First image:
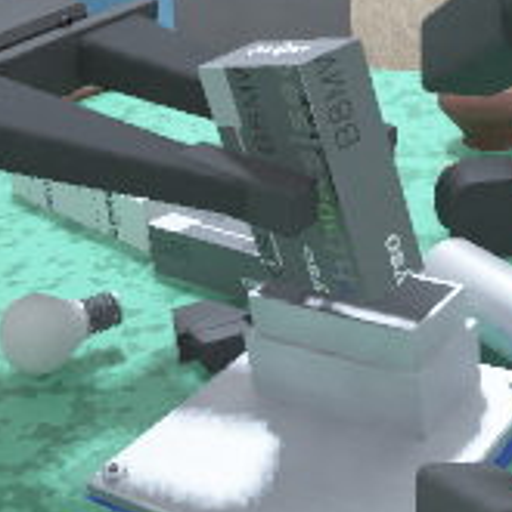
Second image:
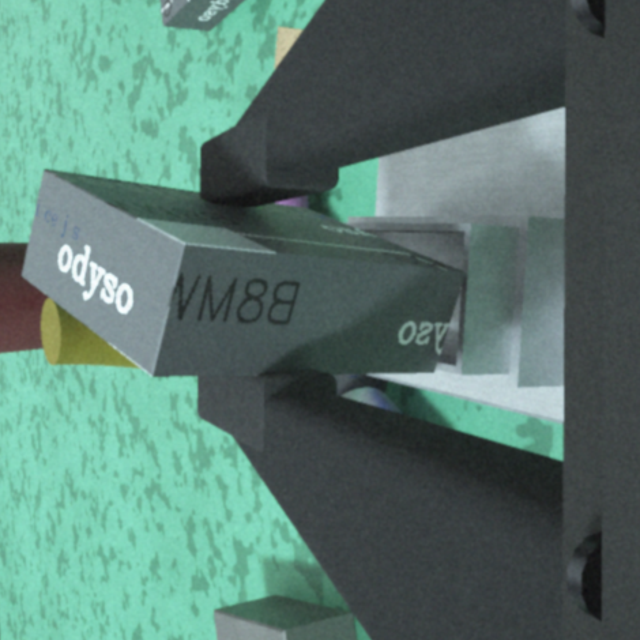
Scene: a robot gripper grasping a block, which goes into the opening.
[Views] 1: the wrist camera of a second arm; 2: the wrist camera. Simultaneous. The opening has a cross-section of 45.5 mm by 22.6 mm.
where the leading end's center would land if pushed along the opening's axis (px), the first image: [345, 290]
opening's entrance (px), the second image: [376, 289]
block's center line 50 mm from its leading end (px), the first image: [284, 84]
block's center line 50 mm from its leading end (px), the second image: [138, 265]

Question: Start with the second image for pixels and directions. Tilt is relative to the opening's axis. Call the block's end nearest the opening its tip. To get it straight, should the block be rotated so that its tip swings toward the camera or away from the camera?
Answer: Toward the camera

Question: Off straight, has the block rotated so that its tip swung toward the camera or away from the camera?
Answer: Away from the camera
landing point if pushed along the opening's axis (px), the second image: [384, 284]

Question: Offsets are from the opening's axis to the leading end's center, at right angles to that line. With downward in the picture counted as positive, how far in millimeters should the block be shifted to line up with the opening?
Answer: +1.0 mm

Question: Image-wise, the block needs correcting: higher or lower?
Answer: Lower
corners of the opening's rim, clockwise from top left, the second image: [313, 228], [465, 231], [456, 366], [307, 335]
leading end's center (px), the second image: [365, 283]
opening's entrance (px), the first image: [354, 289]
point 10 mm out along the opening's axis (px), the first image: [350, 254]

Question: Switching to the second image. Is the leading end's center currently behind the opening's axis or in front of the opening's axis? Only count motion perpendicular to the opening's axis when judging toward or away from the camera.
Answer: in front

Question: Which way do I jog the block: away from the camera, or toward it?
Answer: away
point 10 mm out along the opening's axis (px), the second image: [333, 287]

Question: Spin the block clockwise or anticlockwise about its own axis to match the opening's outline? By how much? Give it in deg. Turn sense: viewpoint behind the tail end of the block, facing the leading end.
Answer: anticlockwise, 15°
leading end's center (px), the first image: [343, 274]

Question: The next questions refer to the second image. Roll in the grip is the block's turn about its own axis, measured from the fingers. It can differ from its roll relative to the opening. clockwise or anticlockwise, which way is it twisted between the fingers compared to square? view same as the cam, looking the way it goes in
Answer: clockwise

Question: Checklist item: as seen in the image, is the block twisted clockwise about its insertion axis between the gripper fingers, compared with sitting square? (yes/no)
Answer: Yes

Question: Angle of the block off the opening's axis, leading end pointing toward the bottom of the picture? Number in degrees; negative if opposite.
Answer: 2

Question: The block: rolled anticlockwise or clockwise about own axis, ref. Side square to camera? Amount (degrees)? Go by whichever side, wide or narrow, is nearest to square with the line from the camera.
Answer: clockwise, 15°
